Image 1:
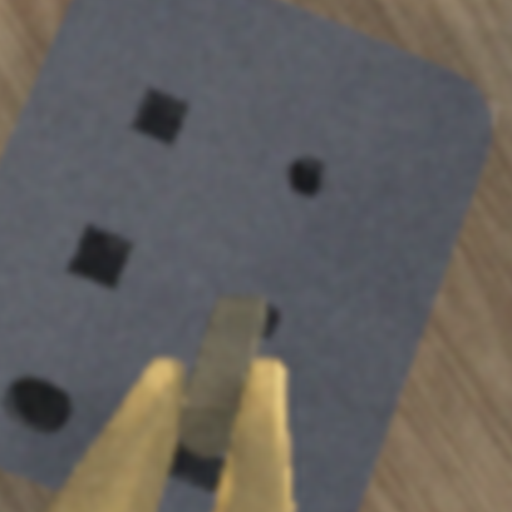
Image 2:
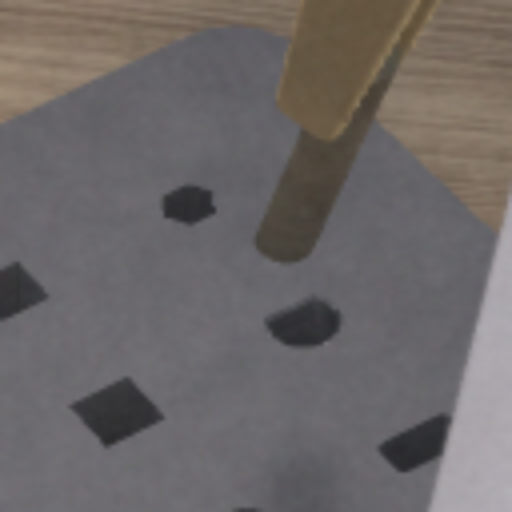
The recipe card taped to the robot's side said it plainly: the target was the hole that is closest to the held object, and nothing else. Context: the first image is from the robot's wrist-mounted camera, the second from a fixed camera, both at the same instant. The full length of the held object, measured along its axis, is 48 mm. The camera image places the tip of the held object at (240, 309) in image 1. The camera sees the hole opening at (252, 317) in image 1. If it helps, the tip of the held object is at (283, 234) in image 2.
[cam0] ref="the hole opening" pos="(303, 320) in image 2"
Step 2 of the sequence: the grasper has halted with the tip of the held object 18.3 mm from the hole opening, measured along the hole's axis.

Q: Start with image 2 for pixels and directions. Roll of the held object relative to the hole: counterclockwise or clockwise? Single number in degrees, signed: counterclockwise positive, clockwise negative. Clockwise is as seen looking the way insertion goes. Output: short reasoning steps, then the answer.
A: Across its tip, its midline runs from (262, 219) to (304, 249)
Matched to the hole, that would run from (270, 213) to (297, 255)
So it's rolled about 22° counterclockwise
So: 22
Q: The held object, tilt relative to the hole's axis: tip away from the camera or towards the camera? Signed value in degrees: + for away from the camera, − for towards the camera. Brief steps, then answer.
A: Tip at (283, 234)
20 mm back along its center line: (316, 161)
If it were straight, that would be at (282, 124)
The difference has a component of 30.2 px towards the camera
At about 5.29 px/mm, that's 30.2 / 5.29 = 5.7 mm
Its tail end leans asin(5.7 / 20) = 17° that way, so its tip points away from the camera
So: 17
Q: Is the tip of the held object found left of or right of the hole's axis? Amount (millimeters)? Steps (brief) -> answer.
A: Tip at (283, 234), hole at (303, 320)
Gap along the axis ≈ 18.3 mm
Pushed straight in, it lands at (284, 330)
Its miss has a component of 18.3 px left
Scale that way ≈ 7.41 px/mm
Offset = 18.3 / 7.41 = 2.5 mm
So: Left, 2.5 mm
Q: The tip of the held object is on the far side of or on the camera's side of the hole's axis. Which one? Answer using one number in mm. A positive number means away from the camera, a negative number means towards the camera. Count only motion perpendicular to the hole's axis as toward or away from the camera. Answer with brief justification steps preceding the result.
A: Tip at (283, 234), hole at (303, 320)
Gap along the axis ≈ 18.3 mm
Pushed straight in, it lands at (284, 330)
Its miss has a component of 9.2 px towards the camera
Scale that way ≈ 5.21 px/mm
Offset = 9.2 / 5.21 = 1.8 mm
So: -1.8
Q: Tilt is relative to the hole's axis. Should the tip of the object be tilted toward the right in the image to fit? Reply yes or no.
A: yes
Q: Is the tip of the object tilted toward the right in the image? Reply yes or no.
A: no
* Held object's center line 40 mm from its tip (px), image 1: (216, 401)
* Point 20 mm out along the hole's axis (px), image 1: (257, 314)
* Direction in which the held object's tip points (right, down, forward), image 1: [0.00, -0.17, 0.99]
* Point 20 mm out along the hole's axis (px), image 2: (302, 215)
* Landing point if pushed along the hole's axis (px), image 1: (236, 311)
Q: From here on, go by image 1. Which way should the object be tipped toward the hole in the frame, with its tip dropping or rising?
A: dropping
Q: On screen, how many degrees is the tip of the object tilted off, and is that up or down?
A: 20°, up
